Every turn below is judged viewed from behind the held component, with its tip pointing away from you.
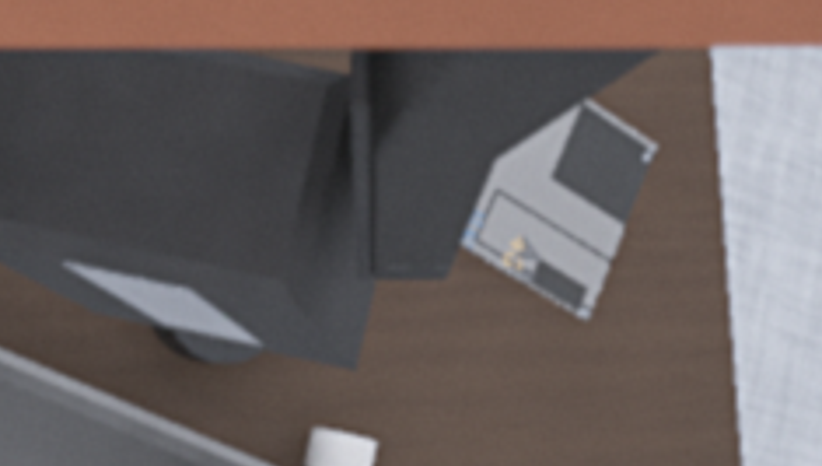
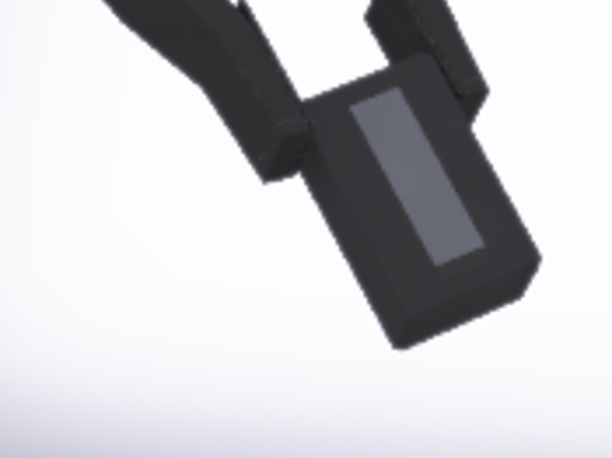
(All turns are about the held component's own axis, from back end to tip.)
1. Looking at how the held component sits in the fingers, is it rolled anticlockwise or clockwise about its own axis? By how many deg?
Clockwise, 13°
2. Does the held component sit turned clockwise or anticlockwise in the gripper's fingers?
Clockwise
